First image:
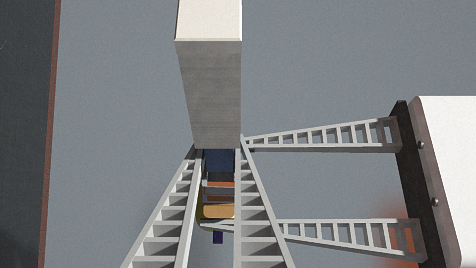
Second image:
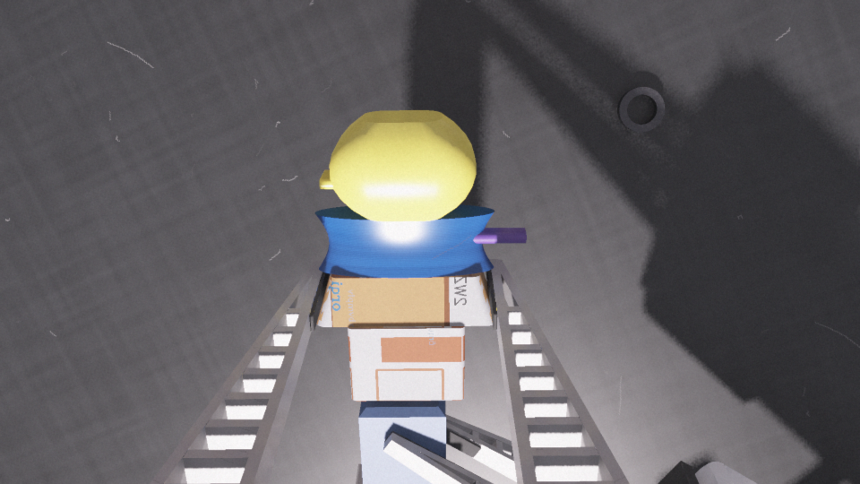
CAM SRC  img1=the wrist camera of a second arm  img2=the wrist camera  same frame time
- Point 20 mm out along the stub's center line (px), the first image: (222, 169)
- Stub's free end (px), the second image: (403, 397)
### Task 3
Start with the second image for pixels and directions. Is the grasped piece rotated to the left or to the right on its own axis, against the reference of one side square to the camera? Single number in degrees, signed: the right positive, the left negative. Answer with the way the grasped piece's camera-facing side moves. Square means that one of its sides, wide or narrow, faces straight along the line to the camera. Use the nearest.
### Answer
-3
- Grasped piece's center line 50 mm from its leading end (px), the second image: (404, 208)
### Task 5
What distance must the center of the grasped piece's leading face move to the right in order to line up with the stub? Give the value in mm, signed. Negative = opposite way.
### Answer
-2
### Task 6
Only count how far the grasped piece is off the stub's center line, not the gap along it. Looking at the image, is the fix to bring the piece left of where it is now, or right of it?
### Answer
The fix is to bring it left.
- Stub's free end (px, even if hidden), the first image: (221, 152)
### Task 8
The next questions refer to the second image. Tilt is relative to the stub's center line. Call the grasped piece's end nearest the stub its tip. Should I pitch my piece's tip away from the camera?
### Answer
Yes.
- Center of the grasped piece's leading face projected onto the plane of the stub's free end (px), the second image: (409, 396)
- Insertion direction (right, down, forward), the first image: [0.00, -0.50, -0.86]
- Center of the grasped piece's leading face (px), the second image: (409, 382)
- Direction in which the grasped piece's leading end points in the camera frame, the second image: [0.01, 0.94, 0.35]
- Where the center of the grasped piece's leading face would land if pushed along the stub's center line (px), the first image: (220, 155)
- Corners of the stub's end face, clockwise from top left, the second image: (368, 388), (438, 387), (438, 406), (366, 407)
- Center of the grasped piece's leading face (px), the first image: (221, 160)
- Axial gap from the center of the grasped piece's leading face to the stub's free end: 5 mm
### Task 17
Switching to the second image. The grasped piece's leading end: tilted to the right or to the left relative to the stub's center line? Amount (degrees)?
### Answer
0°
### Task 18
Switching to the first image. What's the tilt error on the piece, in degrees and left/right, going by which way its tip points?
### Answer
4° right
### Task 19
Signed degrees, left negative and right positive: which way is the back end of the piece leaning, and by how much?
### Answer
-4°
